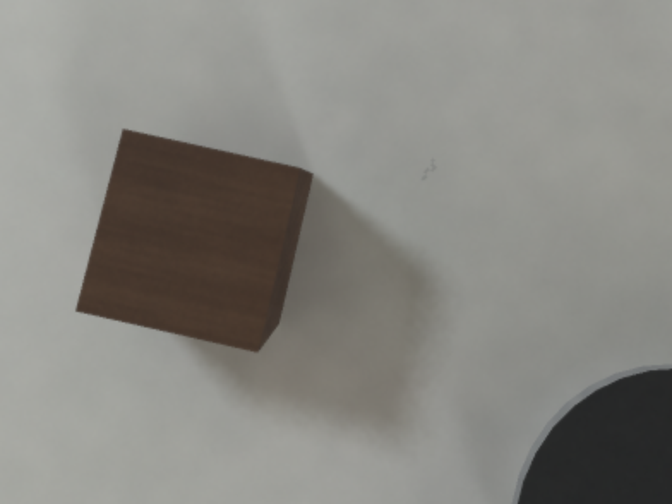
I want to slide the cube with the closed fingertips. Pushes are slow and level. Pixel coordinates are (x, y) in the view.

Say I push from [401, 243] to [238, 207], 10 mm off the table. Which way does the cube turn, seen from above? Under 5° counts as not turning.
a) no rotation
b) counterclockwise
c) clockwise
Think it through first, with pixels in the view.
In the view, it goes mostly left.
The center of mass is at [207, 234]. Projected to the push's height, it's at [215, 233].
The push's line passes above the center of mass.
Pushing left, above the center of mass, turns it counterclockwise.
Answer: b
